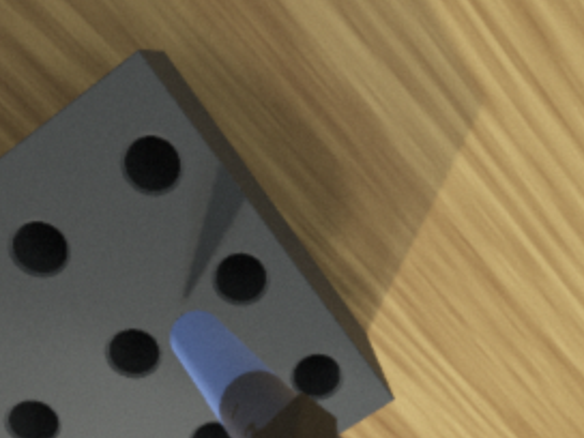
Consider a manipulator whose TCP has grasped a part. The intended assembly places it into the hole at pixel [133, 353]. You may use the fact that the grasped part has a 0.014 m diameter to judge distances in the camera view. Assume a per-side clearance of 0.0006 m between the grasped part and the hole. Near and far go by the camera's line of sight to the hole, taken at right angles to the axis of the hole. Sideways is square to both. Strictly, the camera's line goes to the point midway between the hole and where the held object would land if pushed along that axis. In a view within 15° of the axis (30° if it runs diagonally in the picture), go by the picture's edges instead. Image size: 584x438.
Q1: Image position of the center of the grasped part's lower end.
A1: [180, 316]

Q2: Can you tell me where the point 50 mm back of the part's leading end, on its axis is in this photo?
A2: [221, 365]

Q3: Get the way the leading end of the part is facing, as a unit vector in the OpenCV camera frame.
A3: [-0.36, -0.23, 0.90]

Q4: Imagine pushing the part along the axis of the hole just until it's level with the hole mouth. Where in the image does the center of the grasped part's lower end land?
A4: [181, 312]

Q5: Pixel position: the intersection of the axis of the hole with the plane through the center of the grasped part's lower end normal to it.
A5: [132, 357]

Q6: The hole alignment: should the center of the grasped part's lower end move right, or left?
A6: left

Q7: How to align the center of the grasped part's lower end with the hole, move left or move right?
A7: left

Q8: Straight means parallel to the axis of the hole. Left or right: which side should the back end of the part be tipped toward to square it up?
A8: Left

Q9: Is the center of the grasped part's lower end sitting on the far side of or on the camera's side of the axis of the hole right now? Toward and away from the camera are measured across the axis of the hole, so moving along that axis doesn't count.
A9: camera's side

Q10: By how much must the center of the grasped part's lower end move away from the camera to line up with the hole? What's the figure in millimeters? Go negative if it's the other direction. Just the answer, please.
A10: 17

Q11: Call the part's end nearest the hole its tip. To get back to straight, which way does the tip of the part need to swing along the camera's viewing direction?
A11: Toward the camera

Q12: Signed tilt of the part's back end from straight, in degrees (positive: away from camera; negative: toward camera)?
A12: -13°
